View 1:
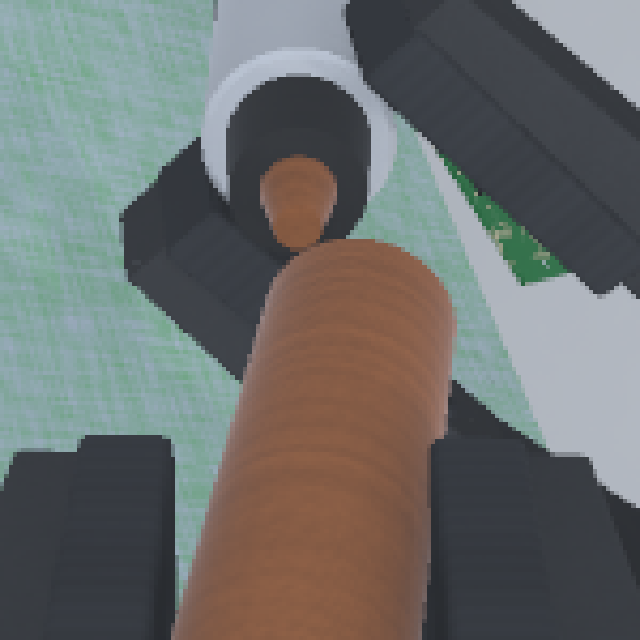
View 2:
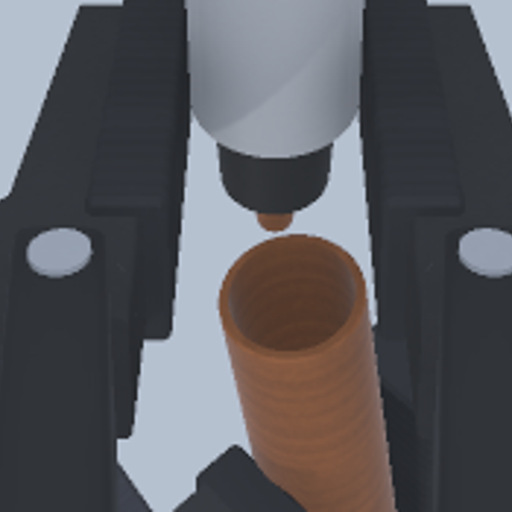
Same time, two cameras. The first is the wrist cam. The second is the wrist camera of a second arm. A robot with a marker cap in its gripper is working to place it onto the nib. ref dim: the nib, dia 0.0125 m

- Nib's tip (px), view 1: [297, 227]
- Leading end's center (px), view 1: [359, 322]
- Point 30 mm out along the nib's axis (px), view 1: [296, 420]
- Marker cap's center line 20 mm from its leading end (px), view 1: [332, 462]
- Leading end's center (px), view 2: [291, 294]
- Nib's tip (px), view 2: [275, 218]
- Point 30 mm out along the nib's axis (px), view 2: [275, 393]
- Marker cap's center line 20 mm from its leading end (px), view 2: [312, 405]
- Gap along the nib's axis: 1.1 mm
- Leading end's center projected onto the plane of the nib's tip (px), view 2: [291, 287]
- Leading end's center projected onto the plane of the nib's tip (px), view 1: [359, 315]
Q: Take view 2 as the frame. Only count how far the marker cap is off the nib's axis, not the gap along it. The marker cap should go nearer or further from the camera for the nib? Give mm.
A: Further, 8.9 mm.
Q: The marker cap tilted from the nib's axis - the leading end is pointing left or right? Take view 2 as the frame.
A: Left
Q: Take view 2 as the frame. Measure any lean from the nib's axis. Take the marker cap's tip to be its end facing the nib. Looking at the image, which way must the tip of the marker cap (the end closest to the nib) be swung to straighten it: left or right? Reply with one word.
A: right
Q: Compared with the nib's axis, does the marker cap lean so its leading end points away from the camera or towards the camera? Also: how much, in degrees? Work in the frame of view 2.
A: 3 degrees towards
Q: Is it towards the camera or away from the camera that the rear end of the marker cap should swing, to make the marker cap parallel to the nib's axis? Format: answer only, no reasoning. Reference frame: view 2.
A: Towards
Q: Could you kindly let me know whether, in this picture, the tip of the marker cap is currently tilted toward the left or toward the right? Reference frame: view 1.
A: The tip is tilted toward the right.
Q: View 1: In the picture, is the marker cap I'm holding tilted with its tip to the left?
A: No
